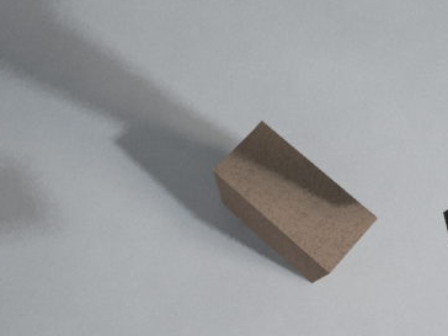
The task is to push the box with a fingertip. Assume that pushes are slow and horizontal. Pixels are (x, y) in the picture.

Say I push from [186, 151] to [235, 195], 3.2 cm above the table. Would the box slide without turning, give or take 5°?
No
